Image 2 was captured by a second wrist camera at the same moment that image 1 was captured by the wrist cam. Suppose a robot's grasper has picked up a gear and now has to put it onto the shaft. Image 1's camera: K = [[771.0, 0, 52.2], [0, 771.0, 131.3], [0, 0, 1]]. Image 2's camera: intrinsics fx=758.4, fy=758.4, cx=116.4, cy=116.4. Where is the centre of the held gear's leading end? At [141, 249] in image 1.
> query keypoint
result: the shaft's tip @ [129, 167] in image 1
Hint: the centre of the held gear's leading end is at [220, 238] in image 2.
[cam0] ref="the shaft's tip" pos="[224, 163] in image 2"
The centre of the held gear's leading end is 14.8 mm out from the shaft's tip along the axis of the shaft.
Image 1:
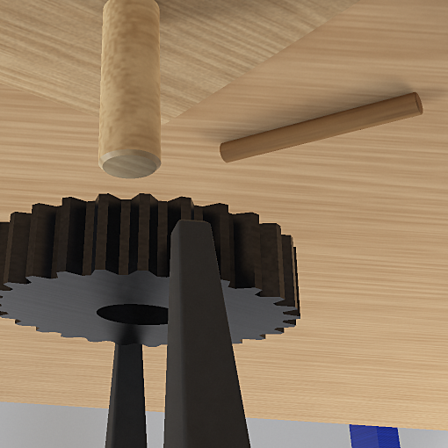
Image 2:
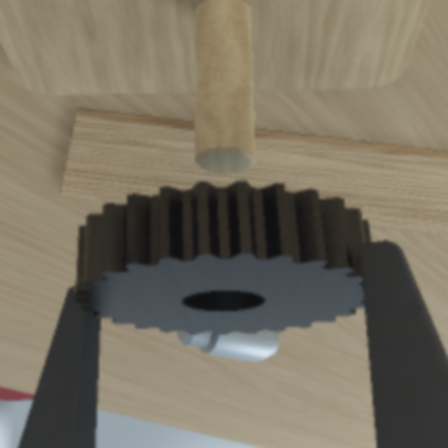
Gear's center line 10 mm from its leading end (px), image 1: [139, 309]
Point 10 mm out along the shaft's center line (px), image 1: [128, 221]
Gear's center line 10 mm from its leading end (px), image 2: [223, 296]
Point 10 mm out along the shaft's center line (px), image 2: [225, 215]
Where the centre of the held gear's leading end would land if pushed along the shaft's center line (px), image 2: [219, 159]
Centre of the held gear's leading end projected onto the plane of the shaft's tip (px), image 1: [141, 168]

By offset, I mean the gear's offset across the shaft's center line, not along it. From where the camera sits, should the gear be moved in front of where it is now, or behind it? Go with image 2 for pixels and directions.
behind

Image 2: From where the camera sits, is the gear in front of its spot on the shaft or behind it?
in front

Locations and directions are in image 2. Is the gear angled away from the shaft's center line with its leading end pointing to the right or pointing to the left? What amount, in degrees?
2° left

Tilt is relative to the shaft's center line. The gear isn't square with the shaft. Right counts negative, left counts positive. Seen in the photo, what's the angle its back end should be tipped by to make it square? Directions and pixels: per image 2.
2°
